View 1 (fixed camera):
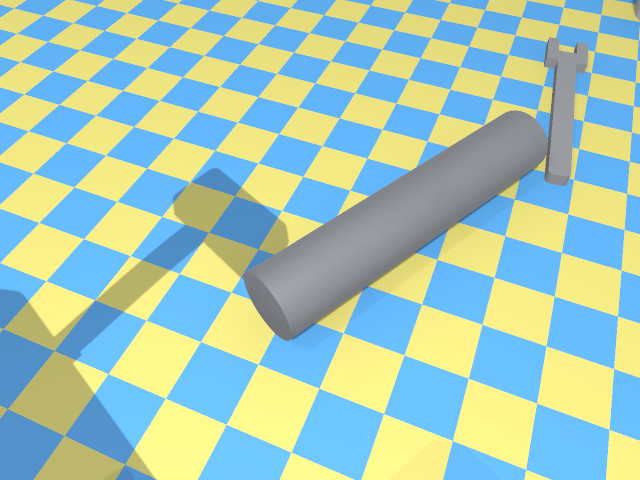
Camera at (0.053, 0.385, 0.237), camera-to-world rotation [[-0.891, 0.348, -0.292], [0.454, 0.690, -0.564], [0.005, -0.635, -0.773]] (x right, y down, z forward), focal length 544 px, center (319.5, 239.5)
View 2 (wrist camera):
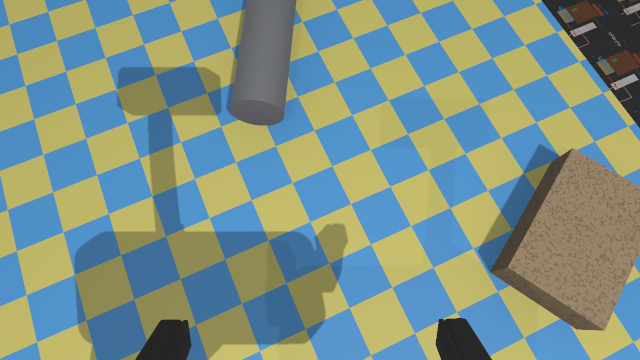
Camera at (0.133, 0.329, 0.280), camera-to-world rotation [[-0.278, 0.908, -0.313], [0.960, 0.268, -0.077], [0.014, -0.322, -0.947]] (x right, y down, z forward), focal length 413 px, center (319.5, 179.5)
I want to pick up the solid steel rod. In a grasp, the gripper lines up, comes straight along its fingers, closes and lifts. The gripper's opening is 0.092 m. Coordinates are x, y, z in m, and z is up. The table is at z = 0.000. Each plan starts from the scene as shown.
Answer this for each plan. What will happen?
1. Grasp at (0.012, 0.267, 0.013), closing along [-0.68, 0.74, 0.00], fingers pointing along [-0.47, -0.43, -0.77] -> It slips out as the fingers close.
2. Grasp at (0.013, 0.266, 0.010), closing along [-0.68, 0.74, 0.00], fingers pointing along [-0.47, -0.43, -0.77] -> A finger catches its edge, and pushes it aside.
